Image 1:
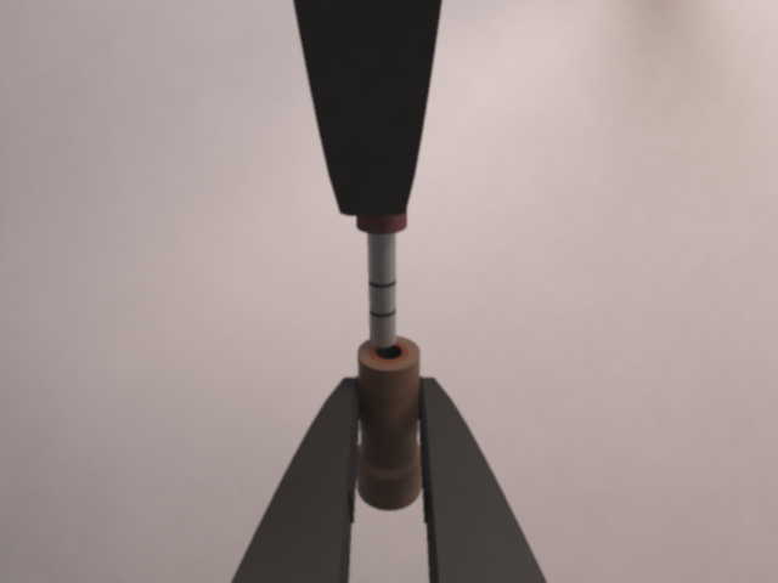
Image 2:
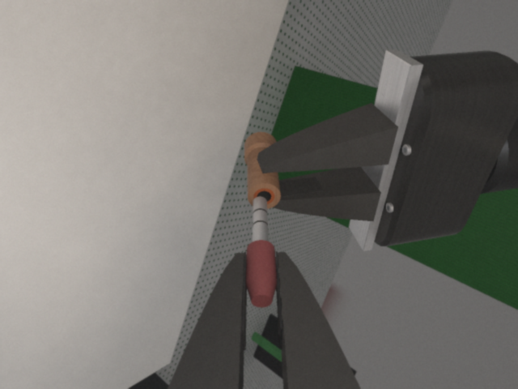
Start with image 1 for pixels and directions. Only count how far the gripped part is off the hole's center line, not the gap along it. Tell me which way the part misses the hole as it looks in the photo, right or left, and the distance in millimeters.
Left, 1.4 millimeters
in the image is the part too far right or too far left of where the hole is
too far left
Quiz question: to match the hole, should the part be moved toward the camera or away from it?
Toward it
